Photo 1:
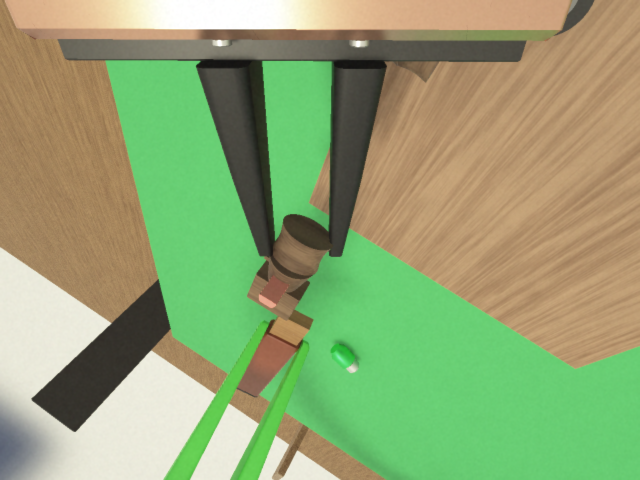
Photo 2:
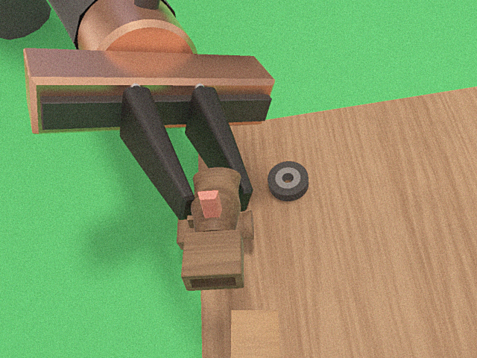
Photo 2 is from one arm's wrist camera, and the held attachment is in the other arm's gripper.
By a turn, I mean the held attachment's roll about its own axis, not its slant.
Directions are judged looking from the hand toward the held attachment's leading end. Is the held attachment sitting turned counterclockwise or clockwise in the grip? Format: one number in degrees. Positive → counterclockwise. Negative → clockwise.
-23.2
